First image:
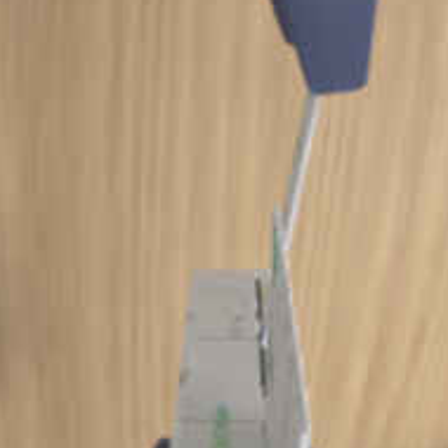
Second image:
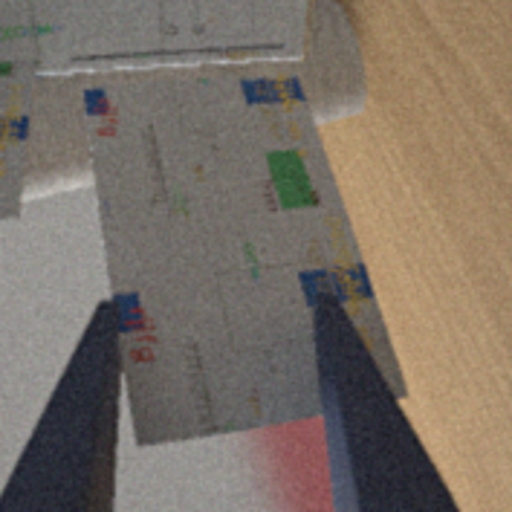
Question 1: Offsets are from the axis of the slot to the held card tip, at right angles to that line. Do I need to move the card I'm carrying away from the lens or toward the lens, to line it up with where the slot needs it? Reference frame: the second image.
I need to move it toward the lens.
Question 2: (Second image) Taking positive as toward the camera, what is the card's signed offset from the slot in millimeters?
-2.4 mm
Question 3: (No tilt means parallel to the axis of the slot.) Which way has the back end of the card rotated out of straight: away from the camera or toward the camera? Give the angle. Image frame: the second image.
Away from the camera, 10°
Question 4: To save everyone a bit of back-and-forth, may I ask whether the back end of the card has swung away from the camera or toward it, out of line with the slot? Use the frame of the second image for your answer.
Away
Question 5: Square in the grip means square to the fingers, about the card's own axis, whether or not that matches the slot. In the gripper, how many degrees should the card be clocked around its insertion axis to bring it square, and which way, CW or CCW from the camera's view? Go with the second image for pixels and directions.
10° CCW
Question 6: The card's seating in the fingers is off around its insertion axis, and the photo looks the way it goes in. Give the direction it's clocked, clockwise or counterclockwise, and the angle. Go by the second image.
clockwise, 10°
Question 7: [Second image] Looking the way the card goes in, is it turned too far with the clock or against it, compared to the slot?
With it
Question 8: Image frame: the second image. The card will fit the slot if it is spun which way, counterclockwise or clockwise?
counterclockwise
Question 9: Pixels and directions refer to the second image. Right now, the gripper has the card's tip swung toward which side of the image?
Left
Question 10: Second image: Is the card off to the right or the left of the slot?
It's off to the right.
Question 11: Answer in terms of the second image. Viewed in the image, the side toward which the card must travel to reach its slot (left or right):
Left
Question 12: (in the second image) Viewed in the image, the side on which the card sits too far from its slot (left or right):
Right
